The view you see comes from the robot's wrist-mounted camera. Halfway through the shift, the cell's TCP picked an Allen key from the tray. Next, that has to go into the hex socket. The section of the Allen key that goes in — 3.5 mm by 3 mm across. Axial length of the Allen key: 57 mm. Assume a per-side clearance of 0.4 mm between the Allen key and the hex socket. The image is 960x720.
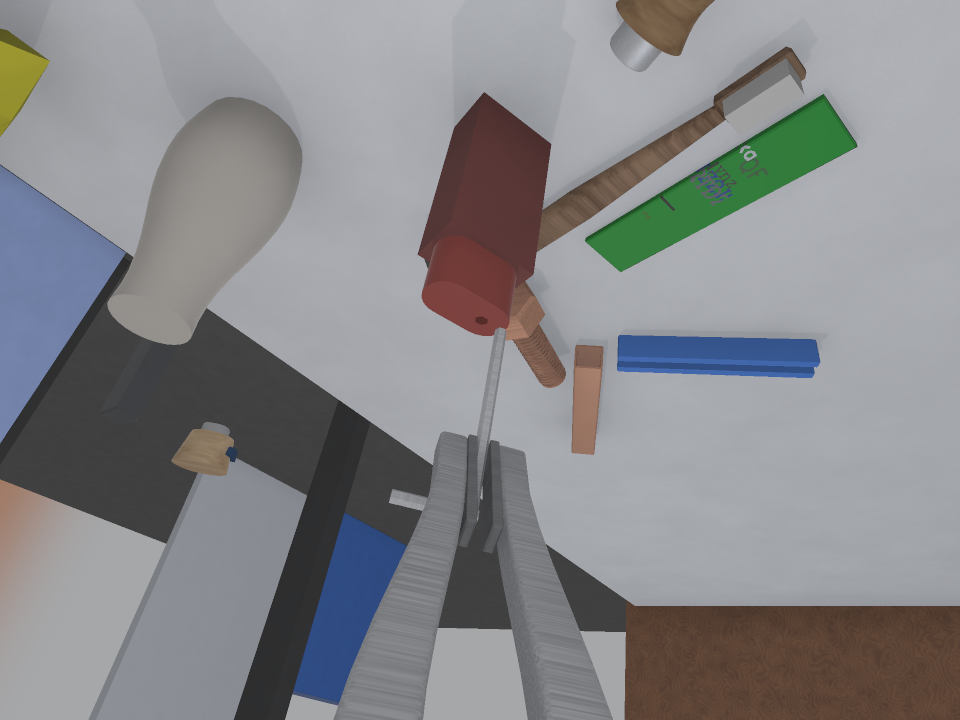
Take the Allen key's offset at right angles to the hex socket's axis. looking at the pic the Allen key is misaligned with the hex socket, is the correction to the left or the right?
to the left
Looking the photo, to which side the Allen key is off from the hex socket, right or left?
Right
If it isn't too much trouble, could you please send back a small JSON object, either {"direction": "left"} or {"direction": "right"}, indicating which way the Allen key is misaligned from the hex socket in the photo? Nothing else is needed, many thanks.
{"direction": "right"}
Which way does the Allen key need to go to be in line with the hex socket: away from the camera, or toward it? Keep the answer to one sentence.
It needs to go away from the camera.
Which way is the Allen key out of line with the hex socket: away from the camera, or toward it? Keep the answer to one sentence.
It is out of line toward the camera.
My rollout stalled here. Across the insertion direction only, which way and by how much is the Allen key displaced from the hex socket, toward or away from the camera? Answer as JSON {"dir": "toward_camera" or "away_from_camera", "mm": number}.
{"dir": "toward_camera", "mm": 7}
